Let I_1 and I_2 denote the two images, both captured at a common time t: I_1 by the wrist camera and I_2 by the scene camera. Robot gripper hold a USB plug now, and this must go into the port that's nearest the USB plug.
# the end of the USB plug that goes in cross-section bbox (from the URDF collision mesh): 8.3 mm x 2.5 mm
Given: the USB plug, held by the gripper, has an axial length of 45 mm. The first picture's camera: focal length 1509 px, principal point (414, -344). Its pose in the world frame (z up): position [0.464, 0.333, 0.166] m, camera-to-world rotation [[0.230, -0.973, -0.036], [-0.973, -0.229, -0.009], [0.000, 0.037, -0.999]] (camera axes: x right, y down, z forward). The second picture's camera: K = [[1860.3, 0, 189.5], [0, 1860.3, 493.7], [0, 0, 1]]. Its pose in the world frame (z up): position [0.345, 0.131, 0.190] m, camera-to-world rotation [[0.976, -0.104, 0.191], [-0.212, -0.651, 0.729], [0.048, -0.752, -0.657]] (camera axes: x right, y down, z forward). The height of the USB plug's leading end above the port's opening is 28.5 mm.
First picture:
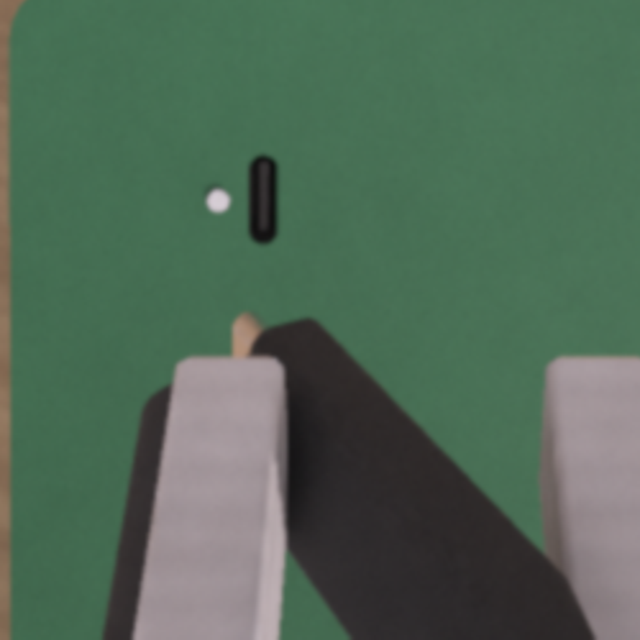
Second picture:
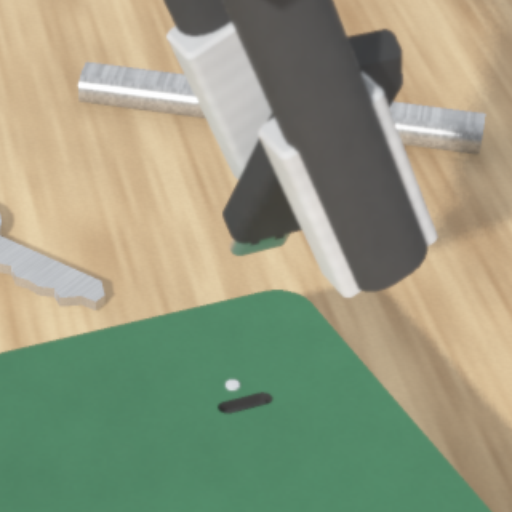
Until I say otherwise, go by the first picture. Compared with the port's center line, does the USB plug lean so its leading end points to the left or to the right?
left

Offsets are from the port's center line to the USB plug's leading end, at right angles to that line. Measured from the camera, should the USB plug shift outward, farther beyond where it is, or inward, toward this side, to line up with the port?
Inward

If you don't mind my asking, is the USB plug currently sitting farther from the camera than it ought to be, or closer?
farther

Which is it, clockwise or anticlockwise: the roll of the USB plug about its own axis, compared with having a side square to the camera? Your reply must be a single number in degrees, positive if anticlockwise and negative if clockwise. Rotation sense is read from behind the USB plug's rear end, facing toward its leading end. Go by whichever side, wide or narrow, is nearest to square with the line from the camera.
-35

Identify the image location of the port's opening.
(263, 199)

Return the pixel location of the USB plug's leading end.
(246, 363)

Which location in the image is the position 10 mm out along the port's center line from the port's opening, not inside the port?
(252, 244)

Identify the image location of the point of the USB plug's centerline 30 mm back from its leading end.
(442, 599)

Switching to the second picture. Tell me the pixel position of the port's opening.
(245, 402)

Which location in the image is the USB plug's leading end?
(257, 244)

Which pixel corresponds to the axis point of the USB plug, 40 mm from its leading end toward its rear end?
(350, 74)

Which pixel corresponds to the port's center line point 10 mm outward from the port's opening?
(250, 347)

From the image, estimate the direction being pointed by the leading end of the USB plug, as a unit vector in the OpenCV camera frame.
[-0.23, 0.36, 0.90]

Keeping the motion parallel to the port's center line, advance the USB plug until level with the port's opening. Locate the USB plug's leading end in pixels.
(243, 411)

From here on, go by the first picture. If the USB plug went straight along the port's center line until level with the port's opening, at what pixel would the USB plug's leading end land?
(279, 212)

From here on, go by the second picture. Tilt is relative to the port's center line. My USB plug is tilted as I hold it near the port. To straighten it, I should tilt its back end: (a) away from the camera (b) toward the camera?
a

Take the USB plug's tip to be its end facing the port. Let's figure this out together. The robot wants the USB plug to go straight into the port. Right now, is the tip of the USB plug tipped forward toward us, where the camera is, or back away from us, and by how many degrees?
Back away from us, 26 degrees.
